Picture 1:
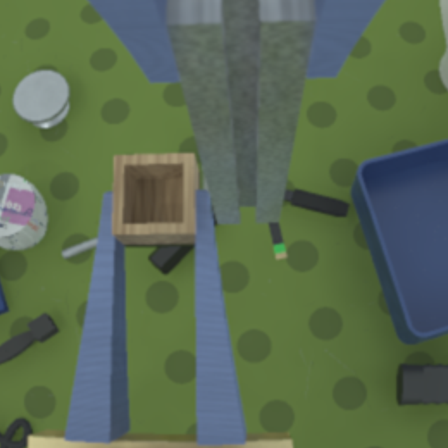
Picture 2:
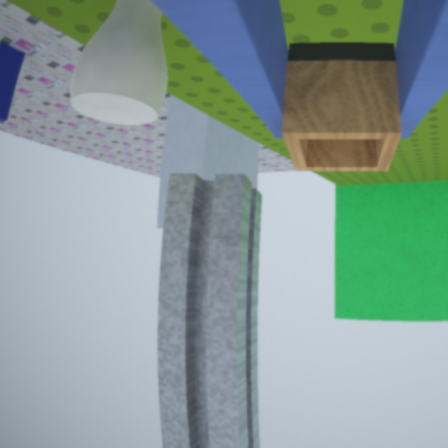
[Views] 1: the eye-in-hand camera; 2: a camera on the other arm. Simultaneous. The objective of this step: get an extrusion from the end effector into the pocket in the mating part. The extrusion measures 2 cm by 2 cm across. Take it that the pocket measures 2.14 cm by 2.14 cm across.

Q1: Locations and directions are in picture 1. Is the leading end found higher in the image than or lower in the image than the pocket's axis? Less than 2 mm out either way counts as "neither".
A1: lower
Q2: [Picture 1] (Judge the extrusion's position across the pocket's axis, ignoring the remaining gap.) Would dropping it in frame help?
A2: No
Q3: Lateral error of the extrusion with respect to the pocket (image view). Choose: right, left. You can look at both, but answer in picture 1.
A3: Right
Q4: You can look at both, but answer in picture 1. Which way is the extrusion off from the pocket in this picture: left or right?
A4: right
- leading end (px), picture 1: [247, 193]
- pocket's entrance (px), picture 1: [153, 193]
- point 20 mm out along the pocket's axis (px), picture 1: [144, 178]
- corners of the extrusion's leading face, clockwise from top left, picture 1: [216, 165], [276, 163], [278, 222], [217, 224]
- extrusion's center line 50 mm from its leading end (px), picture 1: [245, 146]
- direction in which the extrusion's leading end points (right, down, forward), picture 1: [0.02, 0.34, 0.94]
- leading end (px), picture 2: [218, 185]
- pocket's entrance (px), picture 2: [341, 154]
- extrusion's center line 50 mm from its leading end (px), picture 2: [210, 374]
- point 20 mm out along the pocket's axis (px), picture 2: [341, 227]
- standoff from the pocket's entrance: 9.9 mm
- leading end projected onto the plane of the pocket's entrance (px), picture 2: [222, 150]
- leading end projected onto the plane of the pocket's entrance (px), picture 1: [247, 200]
